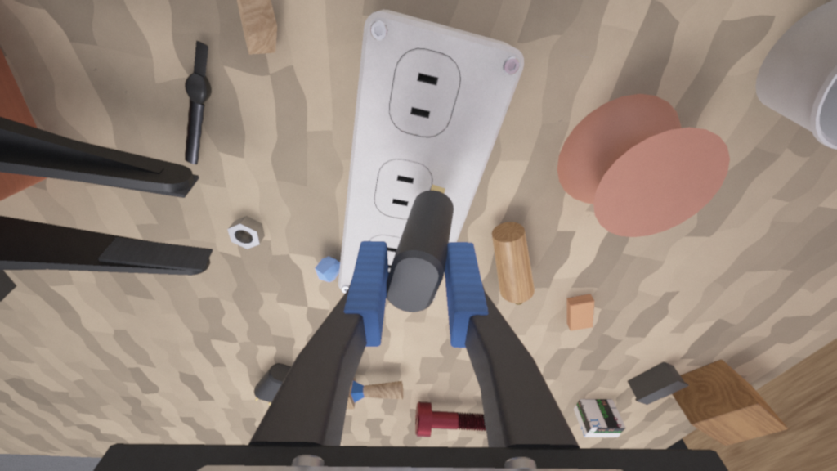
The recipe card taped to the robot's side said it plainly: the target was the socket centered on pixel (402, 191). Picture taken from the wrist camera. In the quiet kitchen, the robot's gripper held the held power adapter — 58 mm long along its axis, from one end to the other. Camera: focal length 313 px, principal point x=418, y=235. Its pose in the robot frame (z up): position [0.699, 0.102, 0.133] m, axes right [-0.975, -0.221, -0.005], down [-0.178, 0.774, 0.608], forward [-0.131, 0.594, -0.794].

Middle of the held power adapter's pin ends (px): x=434, y=198
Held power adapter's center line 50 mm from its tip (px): x=416, y=270
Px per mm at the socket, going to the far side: 1.9
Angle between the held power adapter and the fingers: 9 degrees
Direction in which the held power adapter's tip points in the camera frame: [0.17, -0.59, 0.79]
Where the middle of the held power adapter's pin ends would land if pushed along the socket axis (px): x=434, y=196
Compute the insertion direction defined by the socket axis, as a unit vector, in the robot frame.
[0.00, 0.00, -1.00]
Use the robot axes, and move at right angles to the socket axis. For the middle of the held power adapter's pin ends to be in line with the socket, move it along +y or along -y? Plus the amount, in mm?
+y, 0.8 mm
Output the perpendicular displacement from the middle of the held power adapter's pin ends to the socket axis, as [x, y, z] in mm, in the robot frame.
[15.3, 0.8, 0.0]
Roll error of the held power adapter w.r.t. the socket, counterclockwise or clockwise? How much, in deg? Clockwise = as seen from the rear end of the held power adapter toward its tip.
Clockwise, 2 degrees
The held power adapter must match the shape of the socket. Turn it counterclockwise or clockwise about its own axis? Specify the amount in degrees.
Counterclockwise, 2 degrees
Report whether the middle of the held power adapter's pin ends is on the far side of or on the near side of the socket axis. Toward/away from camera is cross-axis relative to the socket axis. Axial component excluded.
Far side
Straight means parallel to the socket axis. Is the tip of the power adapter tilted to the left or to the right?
The tip is tilted to the right.
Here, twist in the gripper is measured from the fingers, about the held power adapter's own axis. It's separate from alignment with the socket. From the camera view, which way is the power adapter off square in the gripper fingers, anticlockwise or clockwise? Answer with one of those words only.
clockwise
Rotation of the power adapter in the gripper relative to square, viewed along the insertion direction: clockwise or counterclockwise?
Clockwise
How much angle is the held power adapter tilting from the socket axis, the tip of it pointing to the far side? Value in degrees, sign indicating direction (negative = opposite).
0
